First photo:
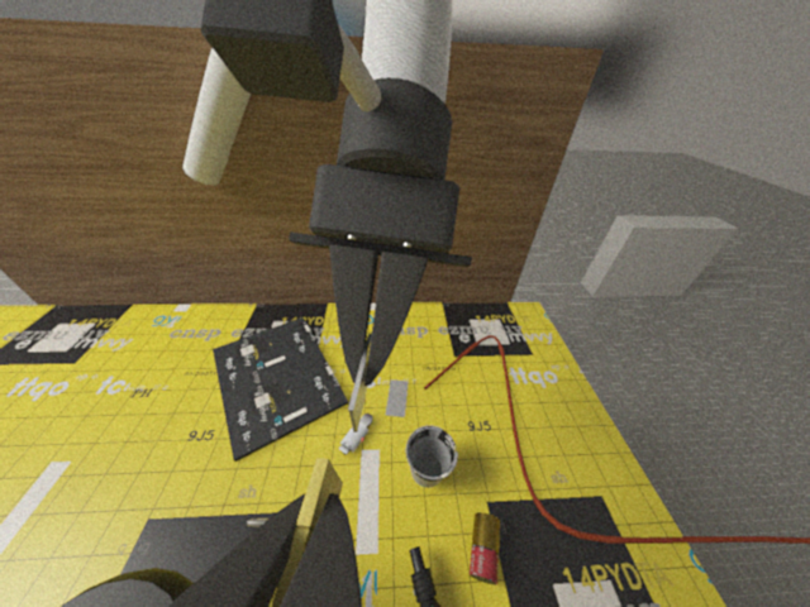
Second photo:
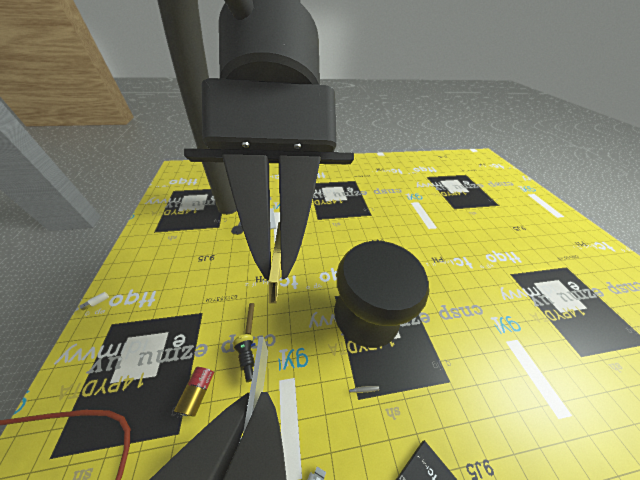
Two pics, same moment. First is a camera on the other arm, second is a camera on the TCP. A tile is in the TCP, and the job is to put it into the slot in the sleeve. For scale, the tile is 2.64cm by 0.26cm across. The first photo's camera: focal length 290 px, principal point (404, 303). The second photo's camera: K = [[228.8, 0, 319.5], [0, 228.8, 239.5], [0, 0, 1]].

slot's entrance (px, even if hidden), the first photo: (330, 471)
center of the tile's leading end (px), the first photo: (353, 422)
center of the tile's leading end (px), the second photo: (264, 344)
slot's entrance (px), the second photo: (272, 293)
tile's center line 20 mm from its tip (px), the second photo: (258, 381)
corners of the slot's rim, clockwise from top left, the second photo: (270, 282), (275, 283), (274, 302), (270, 302)
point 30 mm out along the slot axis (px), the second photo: (266, 338)
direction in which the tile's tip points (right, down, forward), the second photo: [-0.01, -0.74, 0.68]
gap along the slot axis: 29.9 mm
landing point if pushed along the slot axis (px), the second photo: (270, 300)
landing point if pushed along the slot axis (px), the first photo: (339, 480)
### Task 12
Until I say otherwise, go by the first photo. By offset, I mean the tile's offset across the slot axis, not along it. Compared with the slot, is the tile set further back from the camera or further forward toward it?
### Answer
Further back
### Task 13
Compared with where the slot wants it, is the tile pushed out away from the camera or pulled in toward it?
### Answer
Pushed out
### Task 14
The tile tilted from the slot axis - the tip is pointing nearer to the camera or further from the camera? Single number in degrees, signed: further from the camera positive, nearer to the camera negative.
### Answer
0
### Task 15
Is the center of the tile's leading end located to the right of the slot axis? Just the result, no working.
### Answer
yes
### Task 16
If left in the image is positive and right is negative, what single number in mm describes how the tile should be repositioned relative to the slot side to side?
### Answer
+4.8 mm
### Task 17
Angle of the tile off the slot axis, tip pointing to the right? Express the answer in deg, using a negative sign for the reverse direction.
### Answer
0
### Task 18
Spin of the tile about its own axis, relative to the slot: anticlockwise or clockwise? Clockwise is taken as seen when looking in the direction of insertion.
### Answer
anticlockwise
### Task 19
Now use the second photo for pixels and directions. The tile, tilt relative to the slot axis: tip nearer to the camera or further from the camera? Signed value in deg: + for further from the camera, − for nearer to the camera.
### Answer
0
